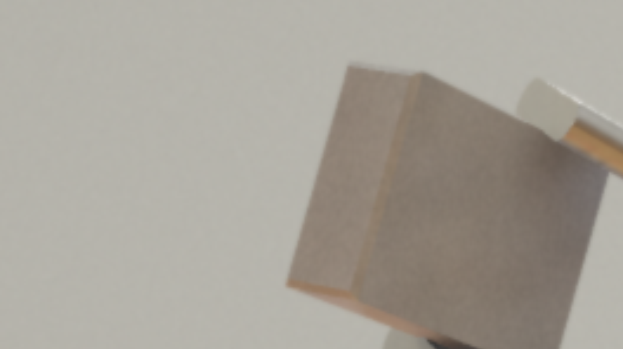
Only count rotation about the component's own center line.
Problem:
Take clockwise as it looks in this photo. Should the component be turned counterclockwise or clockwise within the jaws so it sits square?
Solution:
clockwise
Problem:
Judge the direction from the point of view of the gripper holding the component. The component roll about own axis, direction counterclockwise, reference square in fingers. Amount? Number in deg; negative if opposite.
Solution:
-16.6
